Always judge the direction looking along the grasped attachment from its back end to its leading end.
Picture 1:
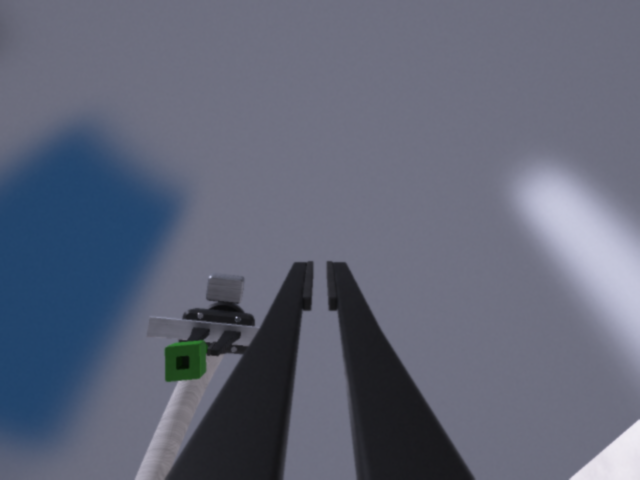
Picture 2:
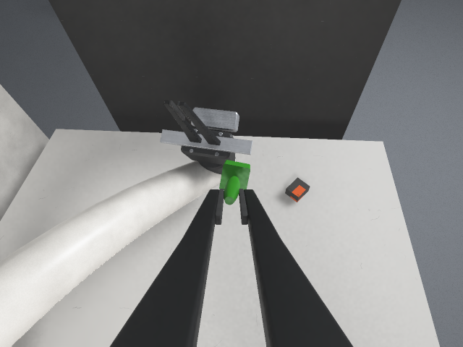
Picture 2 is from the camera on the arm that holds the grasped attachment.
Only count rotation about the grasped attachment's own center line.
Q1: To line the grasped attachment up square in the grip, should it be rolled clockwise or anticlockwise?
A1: Anticlockwise
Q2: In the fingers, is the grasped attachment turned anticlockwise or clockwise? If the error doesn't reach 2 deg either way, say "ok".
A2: Clockwise
